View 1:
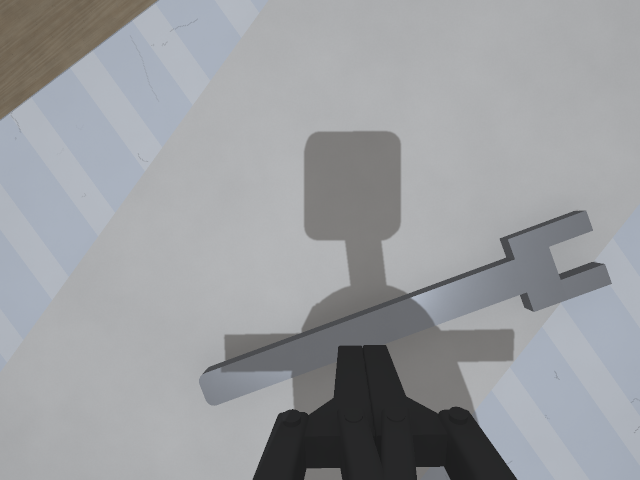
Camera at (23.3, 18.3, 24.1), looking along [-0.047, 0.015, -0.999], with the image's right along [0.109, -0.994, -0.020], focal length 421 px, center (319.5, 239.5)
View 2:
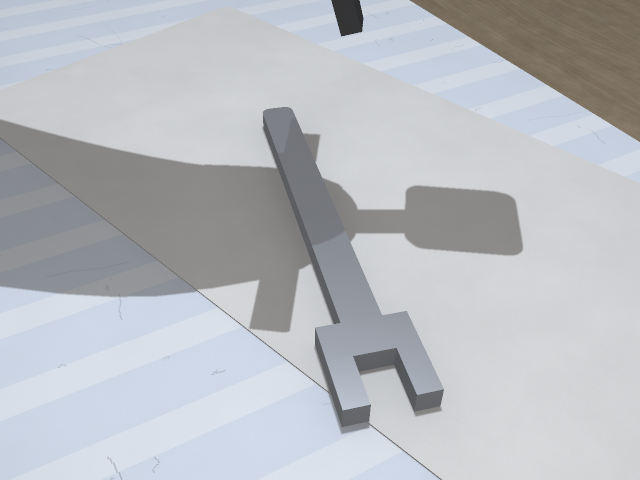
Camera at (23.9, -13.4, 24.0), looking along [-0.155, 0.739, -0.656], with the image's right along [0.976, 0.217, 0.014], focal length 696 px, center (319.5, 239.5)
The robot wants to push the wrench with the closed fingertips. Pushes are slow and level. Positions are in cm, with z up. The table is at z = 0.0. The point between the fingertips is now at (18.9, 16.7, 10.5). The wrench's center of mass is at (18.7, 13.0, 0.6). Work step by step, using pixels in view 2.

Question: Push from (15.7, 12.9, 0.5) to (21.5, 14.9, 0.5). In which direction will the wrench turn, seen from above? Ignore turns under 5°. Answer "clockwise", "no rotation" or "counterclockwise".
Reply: Center of mass: (326, 241)
Path: (269, 232) to (386, 226)
Looking along the push, its line passes 0.9 cm left of the center of mass.
Pushing on the left turns it clockwise.
Answer: clockwise
